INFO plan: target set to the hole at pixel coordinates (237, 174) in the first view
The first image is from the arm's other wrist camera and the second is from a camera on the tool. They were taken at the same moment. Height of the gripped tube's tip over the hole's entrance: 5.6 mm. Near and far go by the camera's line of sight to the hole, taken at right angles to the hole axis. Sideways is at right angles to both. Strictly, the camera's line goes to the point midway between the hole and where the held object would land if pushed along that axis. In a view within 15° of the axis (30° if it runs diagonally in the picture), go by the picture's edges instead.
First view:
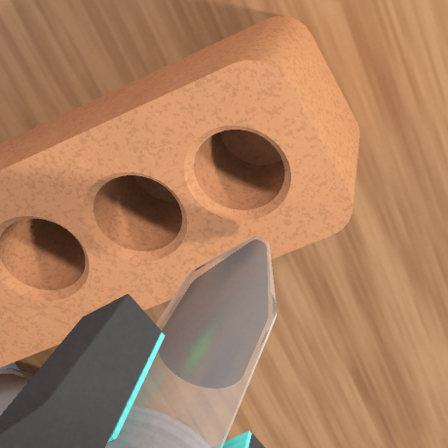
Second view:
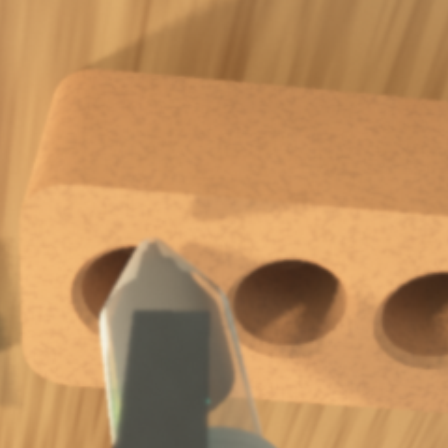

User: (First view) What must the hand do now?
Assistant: Tilt the gripped tube's back end 6° to the right and 8° toward the viewer, pivoting on its tip. Move the gripped tube 10 mm to the left and 12 mm toward the viewer. Then push it straight in.
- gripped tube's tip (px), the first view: (259, 244)
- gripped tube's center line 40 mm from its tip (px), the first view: (180, 396)
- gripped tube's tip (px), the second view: (152, 249)
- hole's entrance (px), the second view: (138, 298)
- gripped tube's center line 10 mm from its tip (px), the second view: (159, 287)
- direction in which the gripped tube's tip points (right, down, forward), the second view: [-0.17, -0.60, 0.78]
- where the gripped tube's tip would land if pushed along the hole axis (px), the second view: (154, 229)
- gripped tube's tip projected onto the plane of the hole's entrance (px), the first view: (263, 231)
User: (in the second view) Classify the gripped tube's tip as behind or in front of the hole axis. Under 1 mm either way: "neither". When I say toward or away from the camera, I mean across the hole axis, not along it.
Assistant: in front
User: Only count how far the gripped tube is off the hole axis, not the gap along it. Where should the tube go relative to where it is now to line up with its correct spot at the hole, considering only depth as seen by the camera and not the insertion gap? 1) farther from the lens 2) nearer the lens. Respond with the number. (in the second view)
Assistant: 1
